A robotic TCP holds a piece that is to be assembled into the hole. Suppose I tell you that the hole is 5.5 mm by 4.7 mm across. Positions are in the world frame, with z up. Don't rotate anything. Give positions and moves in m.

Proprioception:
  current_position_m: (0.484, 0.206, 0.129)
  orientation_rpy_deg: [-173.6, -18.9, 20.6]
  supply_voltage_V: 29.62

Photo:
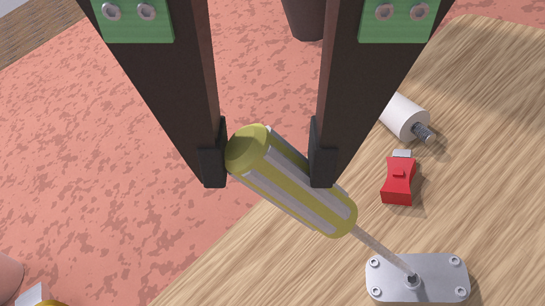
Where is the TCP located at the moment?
(0.484, 0.206, 0.129)

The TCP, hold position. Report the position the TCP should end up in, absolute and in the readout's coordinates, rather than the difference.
(0.484, 0.206, 0.129)
